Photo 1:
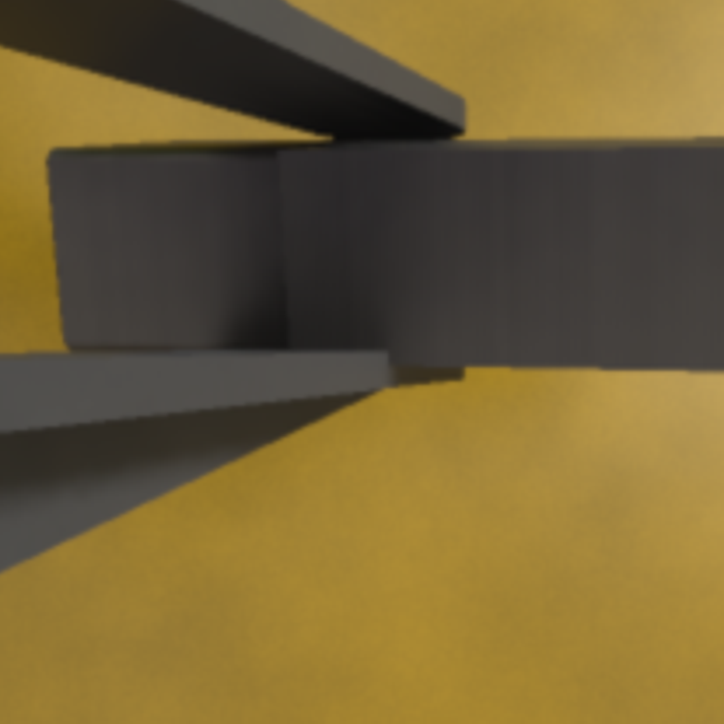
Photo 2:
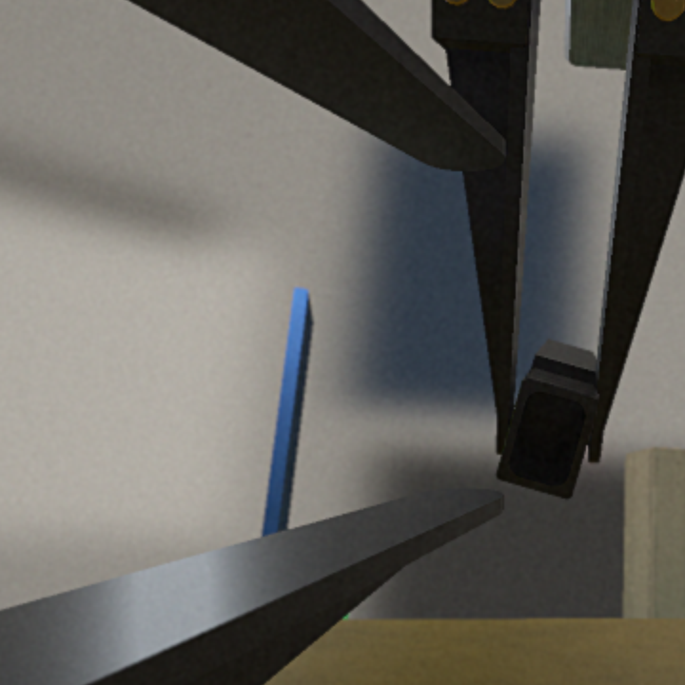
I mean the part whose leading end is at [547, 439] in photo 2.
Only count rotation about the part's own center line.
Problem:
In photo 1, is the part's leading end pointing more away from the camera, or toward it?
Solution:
Away
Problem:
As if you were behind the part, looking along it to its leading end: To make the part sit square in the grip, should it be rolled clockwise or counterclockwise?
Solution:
Clockwise
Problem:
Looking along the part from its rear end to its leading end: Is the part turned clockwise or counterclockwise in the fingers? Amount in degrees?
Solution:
11° counterclockwise
